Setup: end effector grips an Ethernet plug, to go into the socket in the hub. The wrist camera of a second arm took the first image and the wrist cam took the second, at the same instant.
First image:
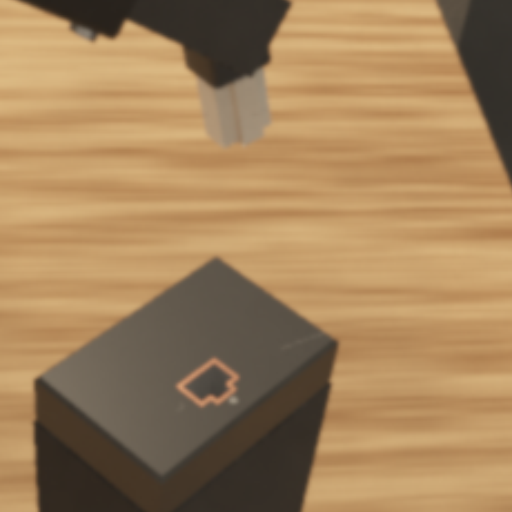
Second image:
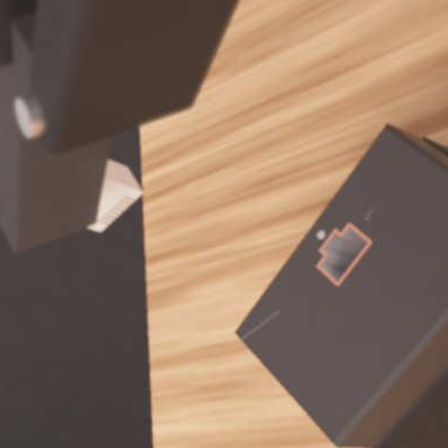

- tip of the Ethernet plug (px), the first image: (238, 130)
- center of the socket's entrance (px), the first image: (208, 382)
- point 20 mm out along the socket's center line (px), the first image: (214, 326)
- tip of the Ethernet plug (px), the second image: (114, 200)
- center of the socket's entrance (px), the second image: (343, 254)
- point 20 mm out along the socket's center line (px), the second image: (293, 241)
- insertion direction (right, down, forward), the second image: [0.80, 0.10, 0.59]
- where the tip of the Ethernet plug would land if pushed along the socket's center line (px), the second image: (342, 260)
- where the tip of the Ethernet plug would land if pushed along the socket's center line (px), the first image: (209, 378)
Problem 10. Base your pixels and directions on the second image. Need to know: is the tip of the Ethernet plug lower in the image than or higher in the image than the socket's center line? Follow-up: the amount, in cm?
lower, 0.1 cm
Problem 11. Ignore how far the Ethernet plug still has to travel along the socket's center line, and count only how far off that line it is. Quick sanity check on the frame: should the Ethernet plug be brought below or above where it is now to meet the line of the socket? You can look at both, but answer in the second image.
Above
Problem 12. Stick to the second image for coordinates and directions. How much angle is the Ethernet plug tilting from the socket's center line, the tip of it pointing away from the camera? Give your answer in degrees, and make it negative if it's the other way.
13
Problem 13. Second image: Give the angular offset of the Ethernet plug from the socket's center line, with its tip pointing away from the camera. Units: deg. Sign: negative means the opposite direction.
13
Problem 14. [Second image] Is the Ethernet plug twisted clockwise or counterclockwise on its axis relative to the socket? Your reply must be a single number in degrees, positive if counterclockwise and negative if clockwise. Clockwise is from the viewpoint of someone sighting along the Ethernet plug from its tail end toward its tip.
-13
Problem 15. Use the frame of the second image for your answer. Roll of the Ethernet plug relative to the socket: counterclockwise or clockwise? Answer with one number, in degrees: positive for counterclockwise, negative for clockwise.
-13
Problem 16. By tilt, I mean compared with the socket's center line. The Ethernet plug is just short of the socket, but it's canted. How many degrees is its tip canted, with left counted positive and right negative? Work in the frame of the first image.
-13°
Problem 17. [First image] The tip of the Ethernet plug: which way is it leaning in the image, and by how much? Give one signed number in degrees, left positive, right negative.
-13°
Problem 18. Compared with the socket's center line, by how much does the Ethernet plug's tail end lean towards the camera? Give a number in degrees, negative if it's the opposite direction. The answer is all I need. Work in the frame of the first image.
-1
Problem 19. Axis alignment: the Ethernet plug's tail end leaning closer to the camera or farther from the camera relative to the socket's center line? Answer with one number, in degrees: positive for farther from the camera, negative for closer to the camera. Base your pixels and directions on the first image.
1
